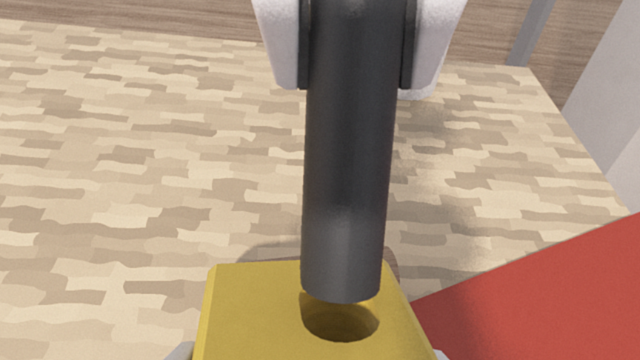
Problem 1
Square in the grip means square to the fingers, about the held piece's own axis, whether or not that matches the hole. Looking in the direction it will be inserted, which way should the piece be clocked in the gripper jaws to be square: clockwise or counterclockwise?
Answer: Counterclockwise
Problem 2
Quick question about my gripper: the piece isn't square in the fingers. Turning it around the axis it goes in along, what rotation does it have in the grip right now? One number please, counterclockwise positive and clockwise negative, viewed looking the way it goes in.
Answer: -4°
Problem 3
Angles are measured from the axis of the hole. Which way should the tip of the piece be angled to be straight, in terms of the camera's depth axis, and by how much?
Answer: Away from the camera, 5°
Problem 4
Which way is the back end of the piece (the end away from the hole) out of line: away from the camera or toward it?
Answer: Away from the camera
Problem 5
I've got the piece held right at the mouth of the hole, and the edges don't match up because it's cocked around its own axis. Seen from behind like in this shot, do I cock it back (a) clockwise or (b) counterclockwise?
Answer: b
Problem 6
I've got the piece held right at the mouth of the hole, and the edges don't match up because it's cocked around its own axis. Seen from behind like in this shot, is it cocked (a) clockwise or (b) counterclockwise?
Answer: a
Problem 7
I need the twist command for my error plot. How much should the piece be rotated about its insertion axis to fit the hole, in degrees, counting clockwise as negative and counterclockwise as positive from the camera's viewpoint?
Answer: 4°
